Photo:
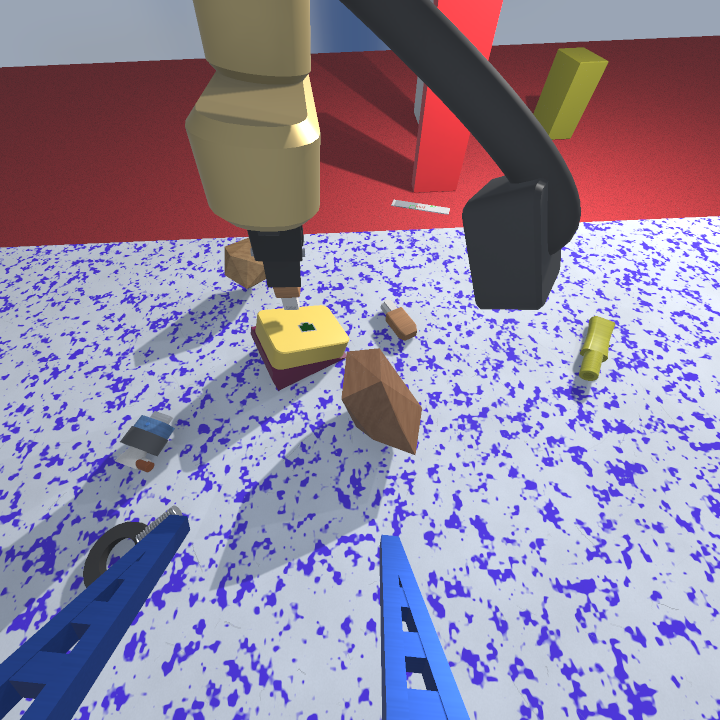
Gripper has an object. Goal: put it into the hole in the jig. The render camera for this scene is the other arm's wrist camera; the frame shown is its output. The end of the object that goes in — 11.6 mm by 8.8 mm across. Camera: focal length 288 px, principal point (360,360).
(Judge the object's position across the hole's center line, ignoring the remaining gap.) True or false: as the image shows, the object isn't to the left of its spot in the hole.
False
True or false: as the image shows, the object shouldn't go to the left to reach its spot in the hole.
True
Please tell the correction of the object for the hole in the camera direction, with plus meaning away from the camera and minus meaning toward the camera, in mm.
-4.4 mm
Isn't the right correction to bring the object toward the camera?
Yes
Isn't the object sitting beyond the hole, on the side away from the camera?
Yes
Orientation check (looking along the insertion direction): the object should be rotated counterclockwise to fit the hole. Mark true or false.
True
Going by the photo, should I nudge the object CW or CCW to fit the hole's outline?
Nudge it 28° CCW.
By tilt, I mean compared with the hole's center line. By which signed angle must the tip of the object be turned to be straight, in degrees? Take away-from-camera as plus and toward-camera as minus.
-9°
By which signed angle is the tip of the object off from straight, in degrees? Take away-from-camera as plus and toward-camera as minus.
+9°
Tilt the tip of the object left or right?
Left
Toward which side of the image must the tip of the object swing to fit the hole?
Left
